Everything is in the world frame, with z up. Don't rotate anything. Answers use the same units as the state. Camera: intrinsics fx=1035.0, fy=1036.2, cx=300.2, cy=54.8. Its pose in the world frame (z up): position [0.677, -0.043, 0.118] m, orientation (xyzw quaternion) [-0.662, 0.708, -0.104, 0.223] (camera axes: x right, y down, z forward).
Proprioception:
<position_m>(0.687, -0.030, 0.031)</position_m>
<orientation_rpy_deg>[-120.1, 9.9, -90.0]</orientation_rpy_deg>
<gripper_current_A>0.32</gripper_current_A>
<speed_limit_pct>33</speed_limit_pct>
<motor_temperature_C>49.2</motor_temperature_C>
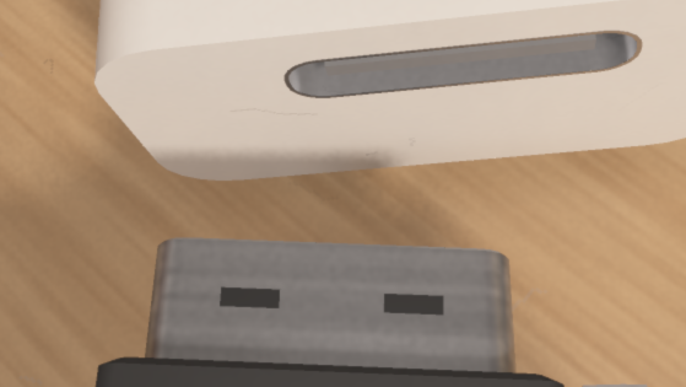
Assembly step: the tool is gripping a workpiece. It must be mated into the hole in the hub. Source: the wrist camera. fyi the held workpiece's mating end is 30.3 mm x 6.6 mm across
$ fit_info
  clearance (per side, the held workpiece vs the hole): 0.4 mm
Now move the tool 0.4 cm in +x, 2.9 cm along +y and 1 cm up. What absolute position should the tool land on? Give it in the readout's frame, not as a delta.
(0.691, -0.001, 0.041)
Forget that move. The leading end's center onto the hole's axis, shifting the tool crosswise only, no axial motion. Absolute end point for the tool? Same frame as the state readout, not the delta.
(0.687, -0.042, 0.033)
